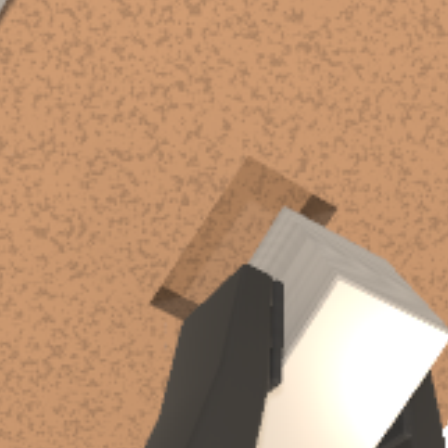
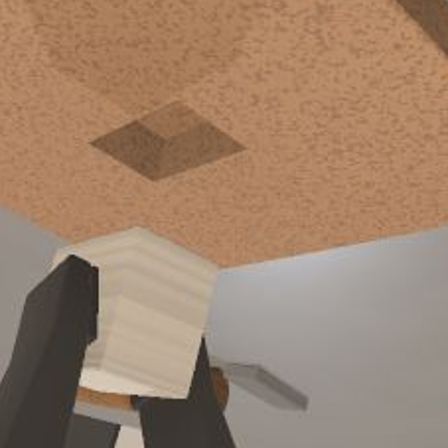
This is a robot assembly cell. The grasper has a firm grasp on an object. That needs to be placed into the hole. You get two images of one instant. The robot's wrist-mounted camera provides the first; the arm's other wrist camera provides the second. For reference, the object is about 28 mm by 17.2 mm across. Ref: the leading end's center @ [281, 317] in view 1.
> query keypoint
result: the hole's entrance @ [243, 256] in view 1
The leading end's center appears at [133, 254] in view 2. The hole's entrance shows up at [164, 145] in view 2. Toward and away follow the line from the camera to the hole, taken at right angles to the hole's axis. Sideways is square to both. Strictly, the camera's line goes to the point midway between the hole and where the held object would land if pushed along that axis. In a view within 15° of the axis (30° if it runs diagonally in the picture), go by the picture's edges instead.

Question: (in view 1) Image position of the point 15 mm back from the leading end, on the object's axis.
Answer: [311, 369]
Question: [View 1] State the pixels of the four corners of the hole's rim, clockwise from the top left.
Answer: [248, 155], [338, 208], [239, 348], [148, 304]
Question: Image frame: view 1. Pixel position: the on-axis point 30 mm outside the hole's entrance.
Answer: [294, 349]
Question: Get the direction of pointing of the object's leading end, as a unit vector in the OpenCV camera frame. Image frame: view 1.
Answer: [-0.24, -0.29, 0.92]
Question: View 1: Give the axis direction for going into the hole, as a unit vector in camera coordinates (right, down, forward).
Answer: [-0.25, -0.33, 0.91]
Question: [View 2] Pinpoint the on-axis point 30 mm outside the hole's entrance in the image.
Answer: [123, 289]
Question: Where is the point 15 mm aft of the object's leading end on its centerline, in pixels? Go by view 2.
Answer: [112, 333]
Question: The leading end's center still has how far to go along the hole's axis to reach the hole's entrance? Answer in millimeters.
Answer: 22.9 mm
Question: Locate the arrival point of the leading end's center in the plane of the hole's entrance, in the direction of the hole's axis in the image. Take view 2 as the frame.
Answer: [163, 148]
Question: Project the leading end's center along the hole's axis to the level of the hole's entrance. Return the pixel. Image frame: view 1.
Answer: [243, 250]
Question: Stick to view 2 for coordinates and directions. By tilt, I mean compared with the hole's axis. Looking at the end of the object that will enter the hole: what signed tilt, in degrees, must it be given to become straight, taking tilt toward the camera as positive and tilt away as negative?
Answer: -2°
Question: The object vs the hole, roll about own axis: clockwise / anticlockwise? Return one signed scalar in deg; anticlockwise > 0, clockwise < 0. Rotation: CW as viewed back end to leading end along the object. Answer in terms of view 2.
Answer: 2
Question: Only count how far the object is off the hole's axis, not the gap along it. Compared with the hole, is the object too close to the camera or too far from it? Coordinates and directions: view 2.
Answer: Too far
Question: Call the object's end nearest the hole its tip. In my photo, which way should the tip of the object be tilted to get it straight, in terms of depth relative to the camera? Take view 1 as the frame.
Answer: Toward the camera
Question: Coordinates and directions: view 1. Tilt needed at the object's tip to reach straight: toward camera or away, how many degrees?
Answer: Toward, 2°
